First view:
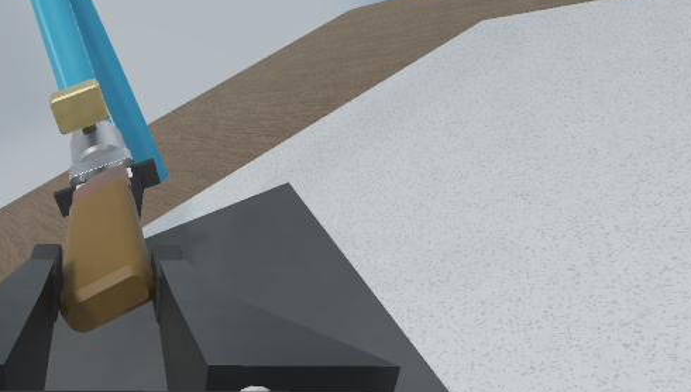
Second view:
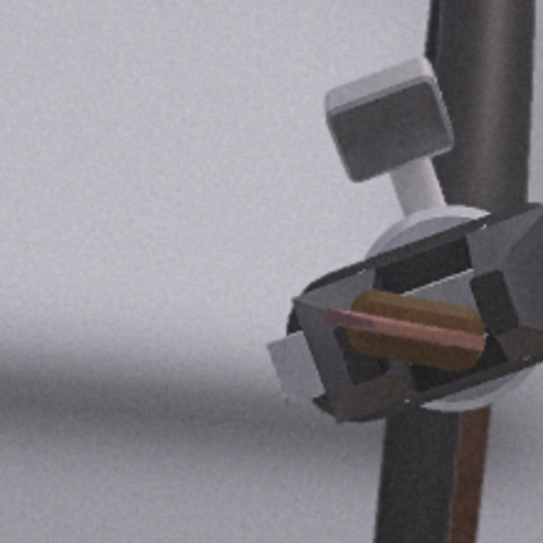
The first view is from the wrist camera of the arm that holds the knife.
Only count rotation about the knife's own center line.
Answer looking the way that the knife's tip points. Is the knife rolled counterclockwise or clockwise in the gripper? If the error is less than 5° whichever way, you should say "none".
Counterclockwise
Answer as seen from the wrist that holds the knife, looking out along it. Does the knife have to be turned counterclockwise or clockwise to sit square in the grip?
Clockwise
